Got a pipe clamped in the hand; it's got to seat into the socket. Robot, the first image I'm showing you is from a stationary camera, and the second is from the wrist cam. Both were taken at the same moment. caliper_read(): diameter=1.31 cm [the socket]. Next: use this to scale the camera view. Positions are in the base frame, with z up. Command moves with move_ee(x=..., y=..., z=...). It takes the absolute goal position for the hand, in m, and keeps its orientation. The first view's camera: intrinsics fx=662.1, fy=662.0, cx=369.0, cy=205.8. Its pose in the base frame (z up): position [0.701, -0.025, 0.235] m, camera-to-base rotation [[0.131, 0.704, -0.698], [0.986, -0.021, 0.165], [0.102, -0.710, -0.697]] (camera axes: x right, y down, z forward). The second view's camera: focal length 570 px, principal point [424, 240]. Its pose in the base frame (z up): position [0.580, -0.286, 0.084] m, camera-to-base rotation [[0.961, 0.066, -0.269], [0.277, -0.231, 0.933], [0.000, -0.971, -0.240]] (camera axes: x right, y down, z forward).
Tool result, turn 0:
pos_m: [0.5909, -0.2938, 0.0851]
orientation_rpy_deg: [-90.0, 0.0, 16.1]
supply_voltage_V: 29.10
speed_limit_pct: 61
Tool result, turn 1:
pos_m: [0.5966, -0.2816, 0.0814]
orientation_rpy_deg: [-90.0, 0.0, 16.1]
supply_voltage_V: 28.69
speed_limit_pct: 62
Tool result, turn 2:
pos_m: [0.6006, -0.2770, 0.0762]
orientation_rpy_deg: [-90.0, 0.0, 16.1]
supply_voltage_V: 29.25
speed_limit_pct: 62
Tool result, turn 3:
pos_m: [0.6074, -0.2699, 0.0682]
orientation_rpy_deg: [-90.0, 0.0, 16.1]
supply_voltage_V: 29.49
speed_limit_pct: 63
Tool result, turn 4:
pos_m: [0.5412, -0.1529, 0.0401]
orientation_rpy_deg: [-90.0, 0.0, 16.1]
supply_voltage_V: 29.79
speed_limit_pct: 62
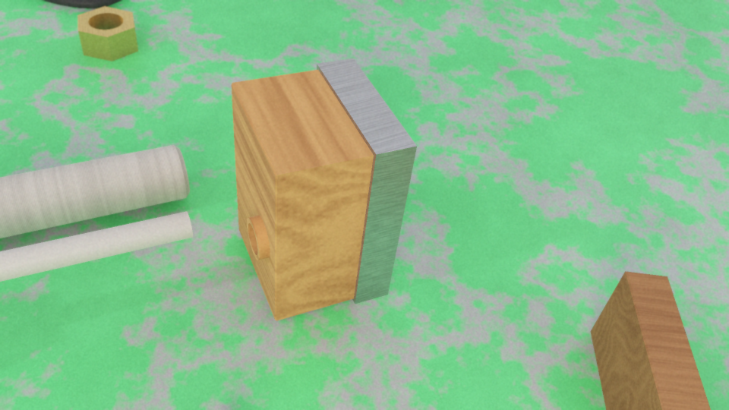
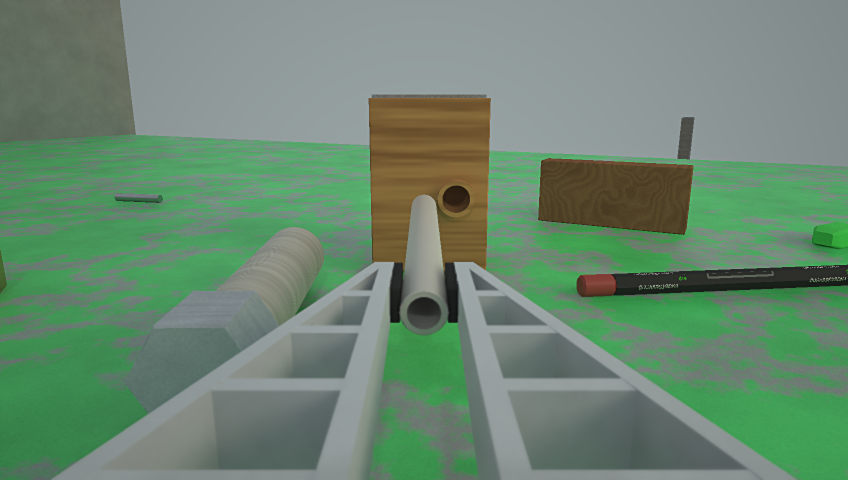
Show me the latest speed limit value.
62%

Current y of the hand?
-0.1529 m

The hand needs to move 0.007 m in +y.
move_ee(x=0.5412, y=-0.1459, z=0.0401)

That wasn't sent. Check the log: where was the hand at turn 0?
[0.5909, -0.2938, 0.0851]
